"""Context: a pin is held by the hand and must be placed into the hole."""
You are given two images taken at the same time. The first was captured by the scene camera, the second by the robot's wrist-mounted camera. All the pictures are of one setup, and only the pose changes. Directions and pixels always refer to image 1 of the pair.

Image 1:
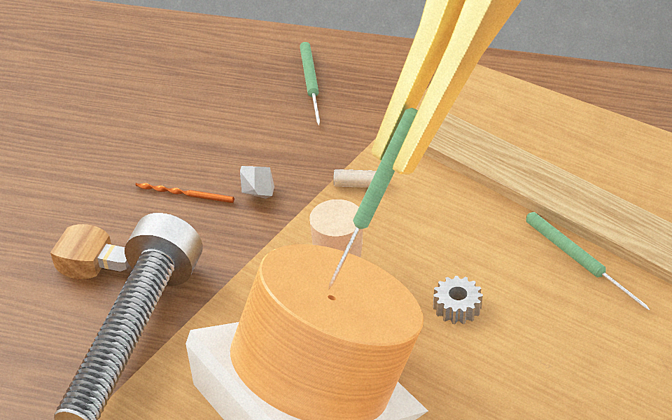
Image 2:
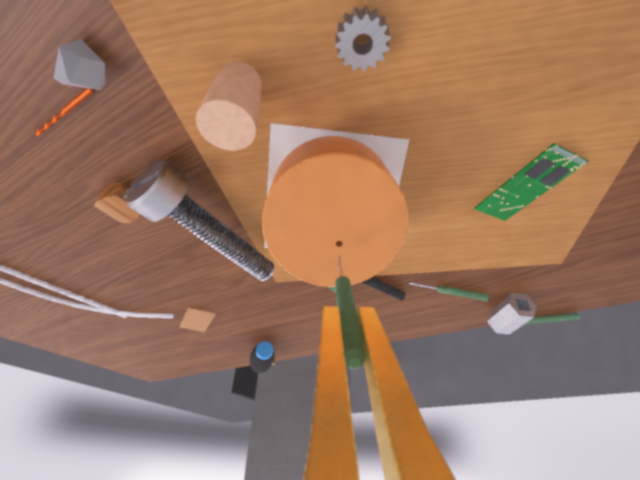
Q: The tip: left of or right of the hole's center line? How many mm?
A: left, 3 mm

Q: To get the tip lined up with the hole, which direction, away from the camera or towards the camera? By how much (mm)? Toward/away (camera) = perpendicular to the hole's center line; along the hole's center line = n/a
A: away, 4 mm

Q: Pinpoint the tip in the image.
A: [328, 289]

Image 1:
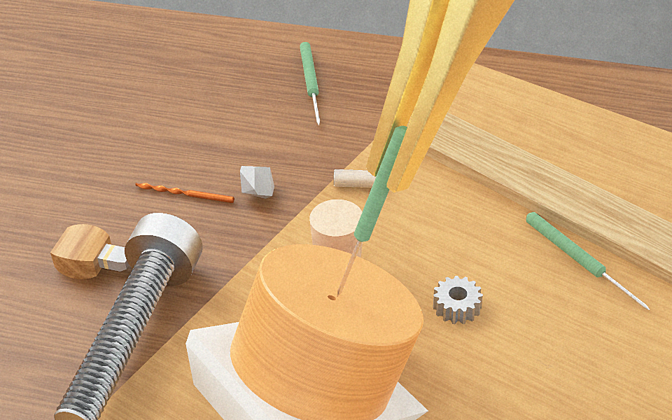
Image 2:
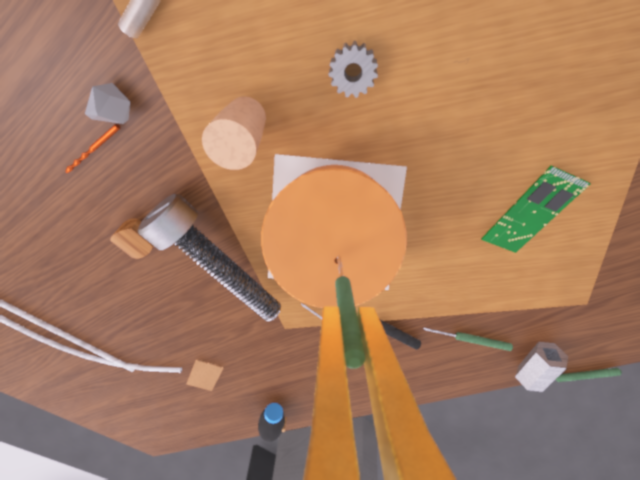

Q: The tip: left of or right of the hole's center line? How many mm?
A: right, 2 mm

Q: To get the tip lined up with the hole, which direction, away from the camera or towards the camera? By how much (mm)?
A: towards, 2 mm

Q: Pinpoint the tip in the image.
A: [337, 296]

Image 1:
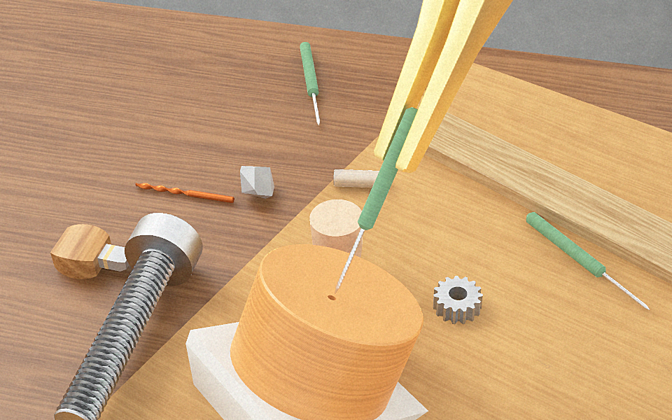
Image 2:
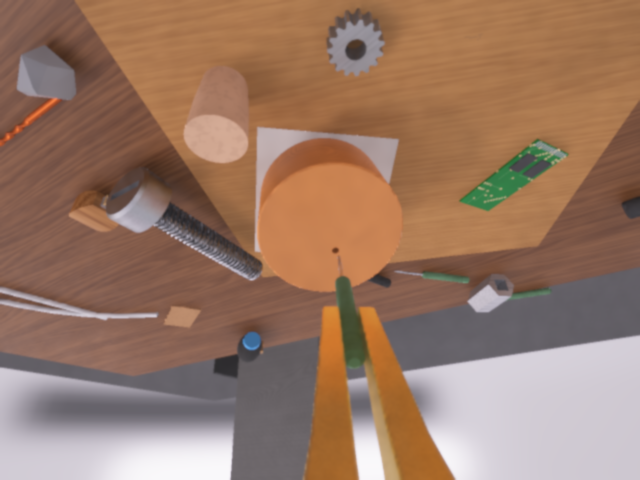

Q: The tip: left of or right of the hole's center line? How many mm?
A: right, 1 mm

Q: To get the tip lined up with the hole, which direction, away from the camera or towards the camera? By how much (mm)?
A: away, 2 mm

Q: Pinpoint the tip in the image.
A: [334, 293]

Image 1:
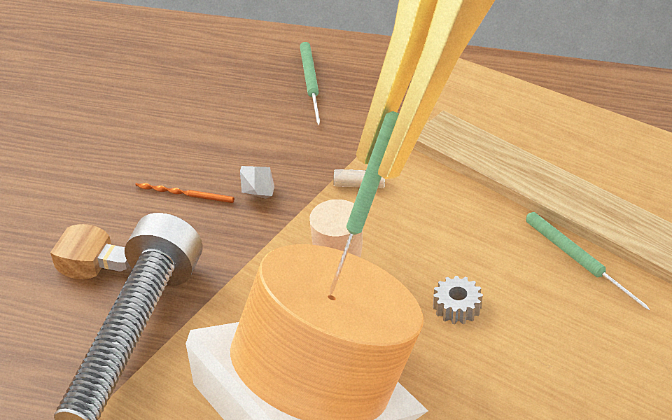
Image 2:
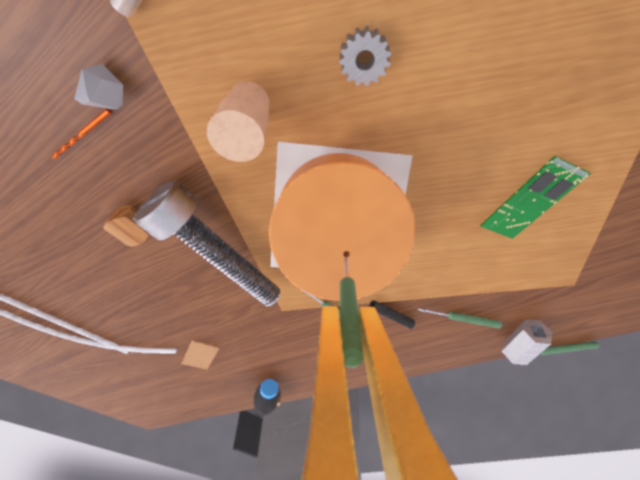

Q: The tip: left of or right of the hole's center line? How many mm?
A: left, 1 mm

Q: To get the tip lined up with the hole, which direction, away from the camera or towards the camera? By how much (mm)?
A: away, 1 mm

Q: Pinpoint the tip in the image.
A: [330, 295]

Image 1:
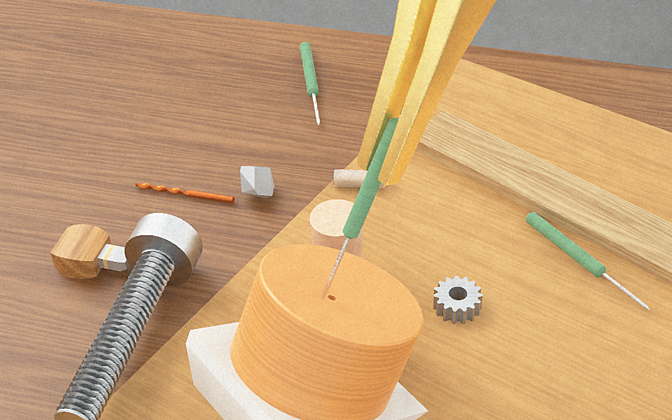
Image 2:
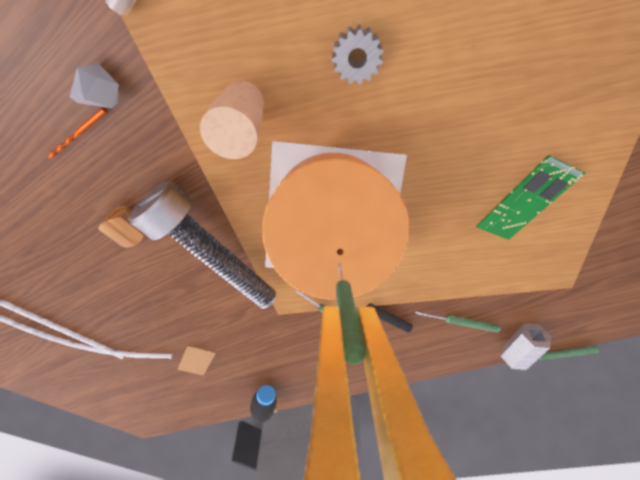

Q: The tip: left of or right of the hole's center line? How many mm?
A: left, 4 mm

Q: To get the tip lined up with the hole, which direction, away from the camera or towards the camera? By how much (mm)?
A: away, 5 mm

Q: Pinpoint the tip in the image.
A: [322, 298]

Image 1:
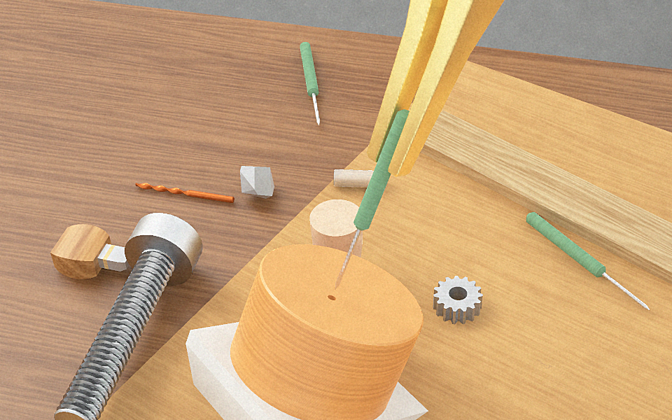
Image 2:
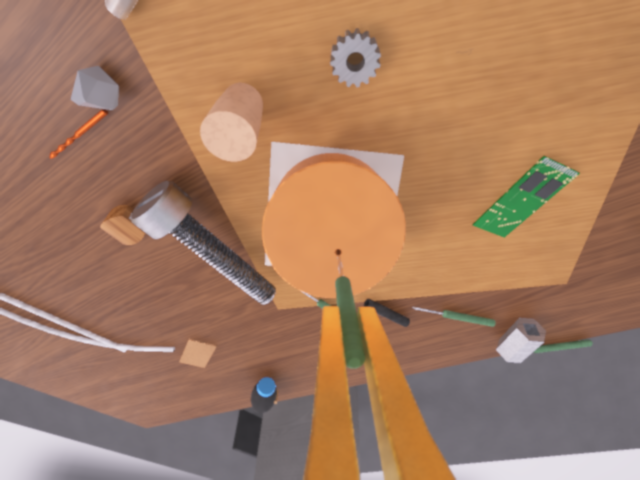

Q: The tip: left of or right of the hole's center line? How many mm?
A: 0 mm

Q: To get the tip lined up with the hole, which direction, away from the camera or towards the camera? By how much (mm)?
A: 0 mm

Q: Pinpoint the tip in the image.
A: [335, 289]
